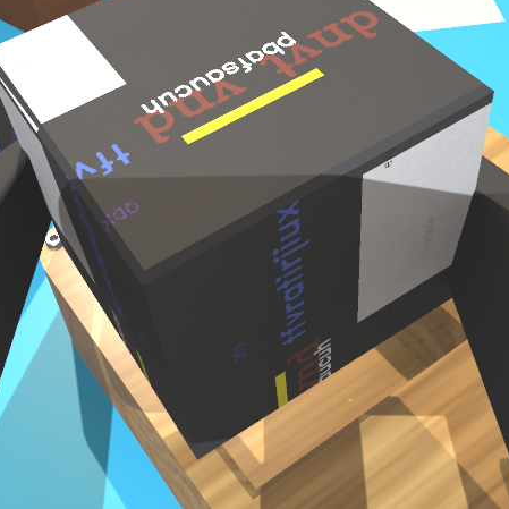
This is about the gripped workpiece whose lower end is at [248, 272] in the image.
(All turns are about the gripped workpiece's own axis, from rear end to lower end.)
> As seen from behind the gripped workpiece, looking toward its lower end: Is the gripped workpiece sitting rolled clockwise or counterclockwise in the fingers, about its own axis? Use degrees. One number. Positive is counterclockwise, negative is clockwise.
32
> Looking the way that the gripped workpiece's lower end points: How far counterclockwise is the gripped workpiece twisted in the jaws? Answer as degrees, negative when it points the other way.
32
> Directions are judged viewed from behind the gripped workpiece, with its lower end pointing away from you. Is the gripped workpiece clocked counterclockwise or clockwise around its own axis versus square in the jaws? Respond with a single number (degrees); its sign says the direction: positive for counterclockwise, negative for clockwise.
32
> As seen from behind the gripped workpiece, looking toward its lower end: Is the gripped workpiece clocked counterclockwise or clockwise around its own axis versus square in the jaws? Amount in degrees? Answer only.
counterclockwise, 32 deg
